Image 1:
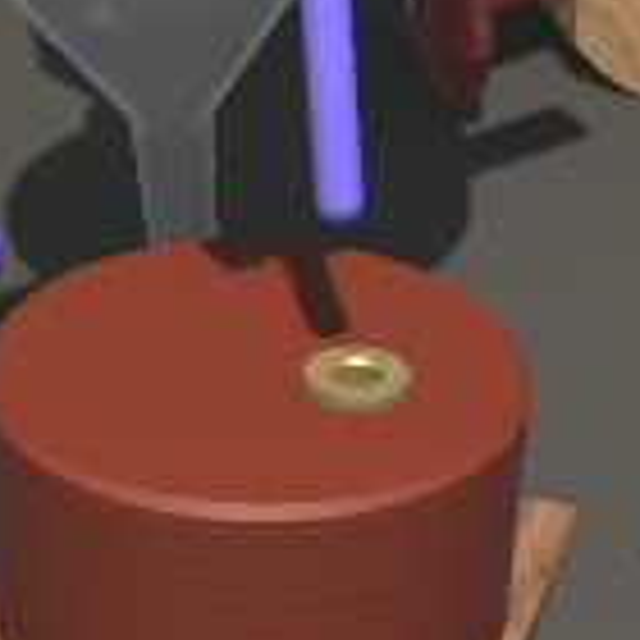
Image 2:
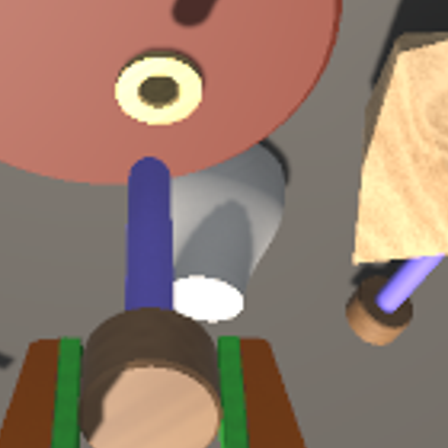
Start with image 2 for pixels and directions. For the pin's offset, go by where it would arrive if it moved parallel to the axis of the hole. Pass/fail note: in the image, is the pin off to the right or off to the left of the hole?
Off to the left
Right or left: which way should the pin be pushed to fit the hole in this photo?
It should be pushed to the right.
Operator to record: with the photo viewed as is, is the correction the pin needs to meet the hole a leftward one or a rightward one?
Rightward
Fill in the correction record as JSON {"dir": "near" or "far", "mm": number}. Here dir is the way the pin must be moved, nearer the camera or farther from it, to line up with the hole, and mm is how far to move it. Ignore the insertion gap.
{"dir": "far", "mm": 3.0}
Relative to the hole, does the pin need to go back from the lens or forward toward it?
Back from the lens, 3.0 mm.
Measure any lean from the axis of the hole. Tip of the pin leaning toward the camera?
No
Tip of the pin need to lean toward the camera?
Yes
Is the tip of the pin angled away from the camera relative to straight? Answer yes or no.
yes
